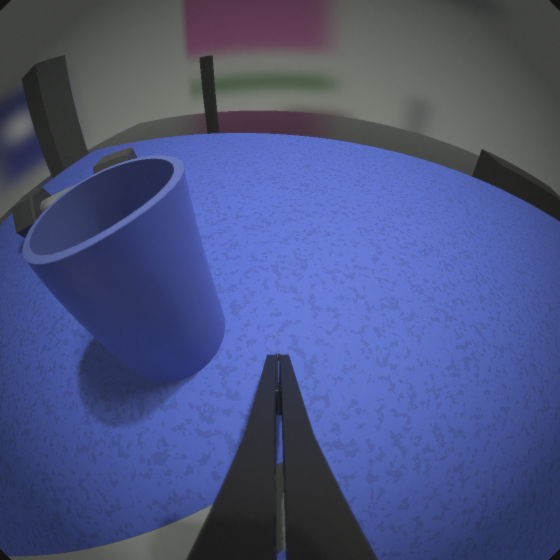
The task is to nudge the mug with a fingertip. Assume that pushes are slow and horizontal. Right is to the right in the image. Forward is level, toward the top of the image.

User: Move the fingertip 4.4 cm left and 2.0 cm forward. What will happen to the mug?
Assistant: It slides along with almost no turn.
